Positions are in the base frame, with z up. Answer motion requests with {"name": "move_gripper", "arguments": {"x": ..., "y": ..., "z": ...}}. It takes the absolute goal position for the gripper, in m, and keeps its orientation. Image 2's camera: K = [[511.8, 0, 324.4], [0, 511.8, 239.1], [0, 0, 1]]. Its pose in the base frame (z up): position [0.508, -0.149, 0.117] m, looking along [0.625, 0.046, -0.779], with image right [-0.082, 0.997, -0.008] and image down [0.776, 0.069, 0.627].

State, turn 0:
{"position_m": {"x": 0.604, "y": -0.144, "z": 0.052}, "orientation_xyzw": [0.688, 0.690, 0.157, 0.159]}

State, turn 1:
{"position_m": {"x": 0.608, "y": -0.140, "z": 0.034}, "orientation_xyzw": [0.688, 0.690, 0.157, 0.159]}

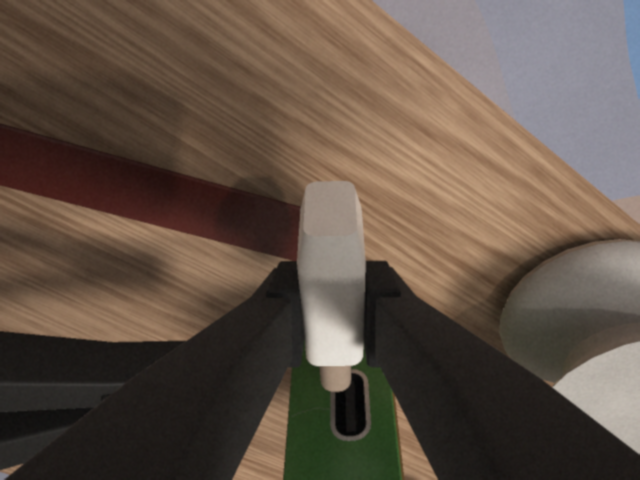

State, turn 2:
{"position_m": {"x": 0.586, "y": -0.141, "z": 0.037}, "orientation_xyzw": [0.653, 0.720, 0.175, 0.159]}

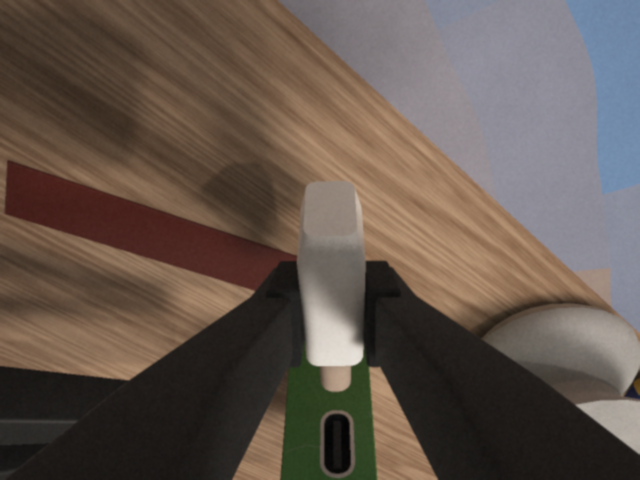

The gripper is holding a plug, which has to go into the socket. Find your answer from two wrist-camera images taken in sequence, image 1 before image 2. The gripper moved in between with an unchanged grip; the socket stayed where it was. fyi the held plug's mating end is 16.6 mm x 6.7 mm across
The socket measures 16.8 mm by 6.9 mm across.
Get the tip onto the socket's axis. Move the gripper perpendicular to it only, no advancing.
{"name": "move_gripper", "arguments": {"x": 0.586, "y": -0.141, "z": 0.040}}
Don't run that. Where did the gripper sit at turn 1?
{"x": 0.608, "y": -0.140, "z": 0.034}
